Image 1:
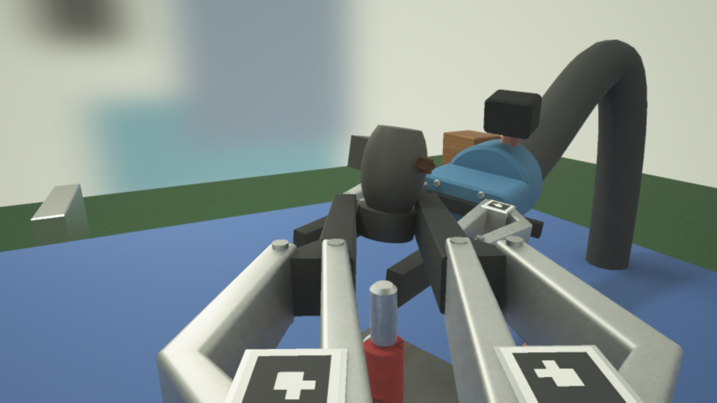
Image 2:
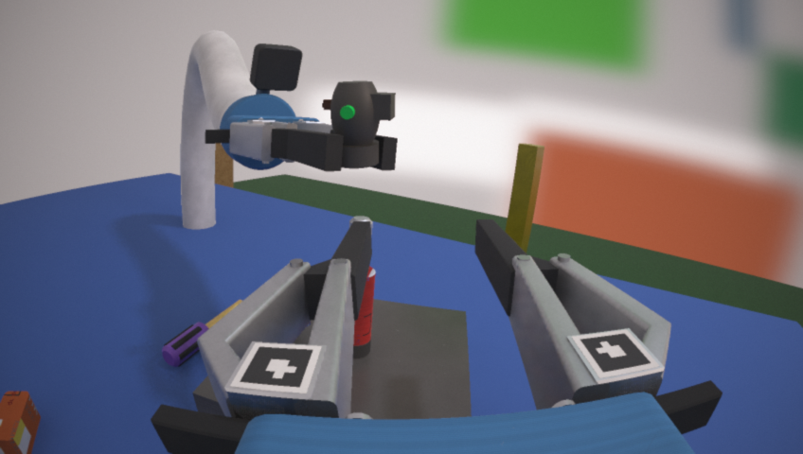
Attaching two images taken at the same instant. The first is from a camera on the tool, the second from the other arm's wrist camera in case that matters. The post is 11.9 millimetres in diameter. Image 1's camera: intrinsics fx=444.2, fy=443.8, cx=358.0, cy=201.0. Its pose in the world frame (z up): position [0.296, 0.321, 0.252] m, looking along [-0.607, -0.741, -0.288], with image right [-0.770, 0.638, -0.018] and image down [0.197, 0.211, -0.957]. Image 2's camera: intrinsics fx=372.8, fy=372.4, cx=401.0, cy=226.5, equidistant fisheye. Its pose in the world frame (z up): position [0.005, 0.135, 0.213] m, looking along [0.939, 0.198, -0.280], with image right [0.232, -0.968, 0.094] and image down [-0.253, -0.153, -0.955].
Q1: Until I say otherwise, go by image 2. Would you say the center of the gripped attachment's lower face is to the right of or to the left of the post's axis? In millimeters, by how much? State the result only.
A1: 4.7 mm left
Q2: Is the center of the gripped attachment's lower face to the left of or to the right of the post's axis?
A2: left
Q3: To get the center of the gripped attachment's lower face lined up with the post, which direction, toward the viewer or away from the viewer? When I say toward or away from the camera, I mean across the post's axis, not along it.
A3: toward
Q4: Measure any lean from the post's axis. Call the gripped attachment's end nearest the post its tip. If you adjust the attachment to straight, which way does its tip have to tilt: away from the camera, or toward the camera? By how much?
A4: Toward the camera, 8 degrees
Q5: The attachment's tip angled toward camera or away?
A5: away
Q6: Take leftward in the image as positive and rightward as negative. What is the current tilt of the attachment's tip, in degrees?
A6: -5°
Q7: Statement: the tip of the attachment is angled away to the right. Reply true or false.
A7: true
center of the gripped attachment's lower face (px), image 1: (383,233)
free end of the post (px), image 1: (383,284)
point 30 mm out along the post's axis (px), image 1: (383,218)
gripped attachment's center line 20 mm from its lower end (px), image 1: (391,184)
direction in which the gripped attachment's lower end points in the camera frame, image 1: [-0.13, 0.97, 0.21]
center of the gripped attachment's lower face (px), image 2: (356,162)
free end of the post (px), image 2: (361,218)
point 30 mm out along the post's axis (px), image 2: (365,159)
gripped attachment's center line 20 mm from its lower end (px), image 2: (355,124)
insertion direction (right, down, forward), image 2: [-0.09, 0.96, 0.28]
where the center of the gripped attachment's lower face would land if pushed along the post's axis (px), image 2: (352,213)
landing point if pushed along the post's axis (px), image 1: (384,295)
